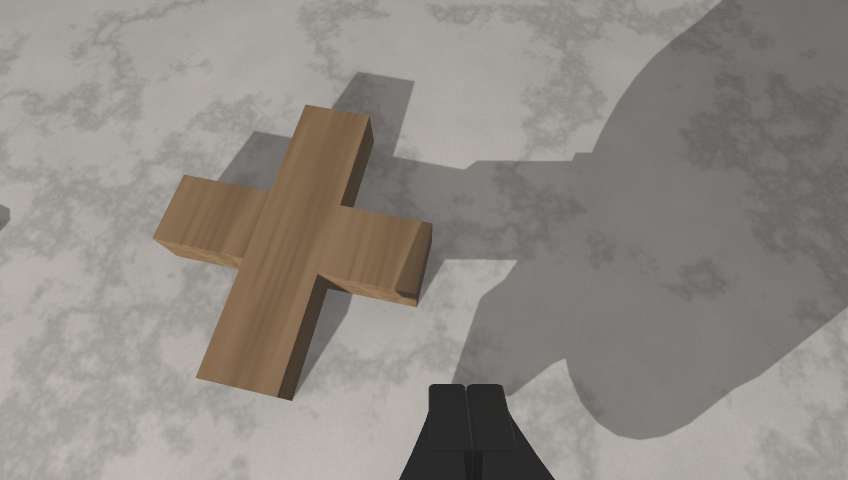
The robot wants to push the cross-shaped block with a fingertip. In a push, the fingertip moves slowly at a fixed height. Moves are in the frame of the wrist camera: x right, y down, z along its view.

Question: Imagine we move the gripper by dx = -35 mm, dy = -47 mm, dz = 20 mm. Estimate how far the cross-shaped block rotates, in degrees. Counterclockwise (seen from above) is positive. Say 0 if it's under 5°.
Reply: 21
